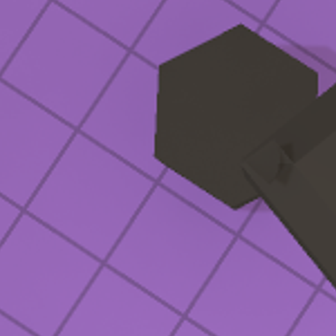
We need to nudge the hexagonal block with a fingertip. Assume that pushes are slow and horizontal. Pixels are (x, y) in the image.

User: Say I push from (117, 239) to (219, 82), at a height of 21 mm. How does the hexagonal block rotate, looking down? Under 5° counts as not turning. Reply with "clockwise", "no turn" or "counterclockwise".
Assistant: clockwise
